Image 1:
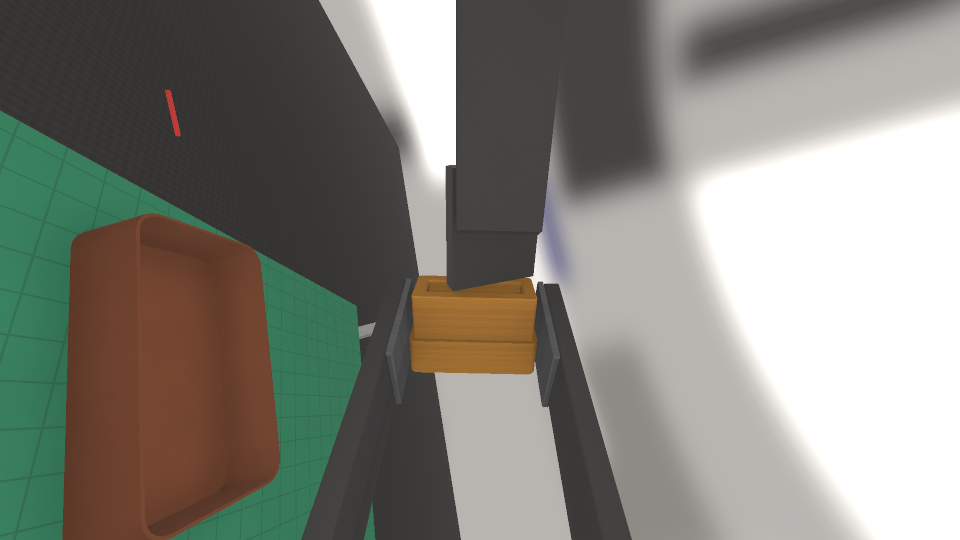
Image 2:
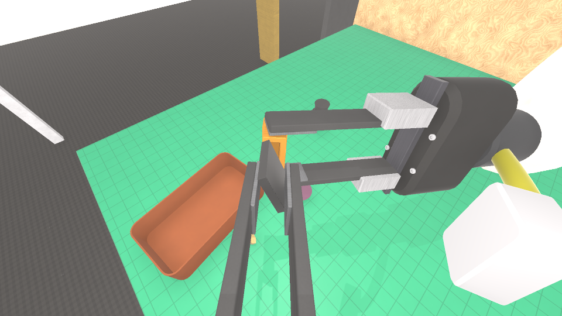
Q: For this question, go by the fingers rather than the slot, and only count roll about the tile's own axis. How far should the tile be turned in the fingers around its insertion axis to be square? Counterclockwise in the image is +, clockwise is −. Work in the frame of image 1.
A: -25°
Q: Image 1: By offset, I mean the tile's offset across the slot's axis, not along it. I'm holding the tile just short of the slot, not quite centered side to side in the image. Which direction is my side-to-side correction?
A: Leftward.
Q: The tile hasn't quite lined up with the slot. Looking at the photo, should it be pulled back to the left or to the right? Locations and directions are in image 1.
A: It should be pulled back to the left.
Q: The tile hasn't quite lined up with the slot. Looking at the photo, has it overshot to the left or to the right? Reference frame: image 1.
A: It has overshot to the right.
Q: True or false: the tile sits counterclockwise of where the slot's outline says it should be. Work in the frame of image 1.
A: True.
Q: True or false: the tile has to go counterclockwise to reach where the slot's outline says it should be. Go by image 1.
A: False.
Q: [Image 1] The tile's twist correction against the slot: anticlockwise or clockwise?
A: The twist correction is clockwise.
